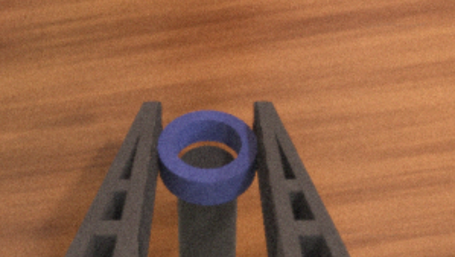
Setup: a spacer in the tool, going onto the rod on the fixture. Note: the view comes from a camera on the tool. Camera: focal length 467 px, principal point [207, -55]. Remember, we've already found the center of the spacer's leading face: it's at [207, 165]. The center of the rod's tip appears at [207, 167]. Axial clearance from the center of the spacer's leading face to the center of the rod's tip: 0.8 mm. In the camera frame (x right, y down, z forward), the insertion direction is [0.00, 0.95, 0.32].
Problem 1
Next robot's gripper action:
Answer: It's lined up and straight, so push it straight on.
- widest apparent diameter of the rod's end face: 62 px
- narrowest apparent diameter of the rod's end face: 48 px
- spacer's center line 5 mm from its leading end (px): [207, 145]
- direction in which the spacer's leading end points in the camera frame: [0.00, 0.95, 0.32]
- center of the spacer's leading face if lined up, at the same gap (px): [207, 164]
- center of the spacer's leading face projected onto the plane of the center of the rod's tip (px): [207, 168]
